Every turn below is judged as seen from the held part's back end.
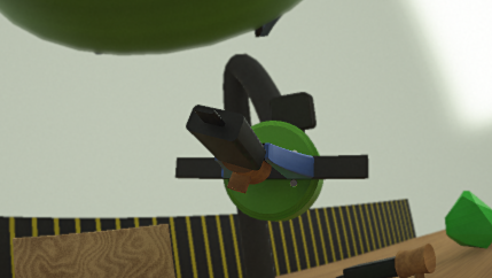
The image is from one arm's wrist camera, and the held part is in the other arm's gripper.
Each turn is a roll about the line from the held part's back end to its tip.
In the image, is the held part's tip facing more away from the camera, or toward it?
toward

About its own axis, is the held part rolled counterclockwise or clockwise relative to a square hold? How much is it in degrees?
counterclockwise, 15.5 degrees
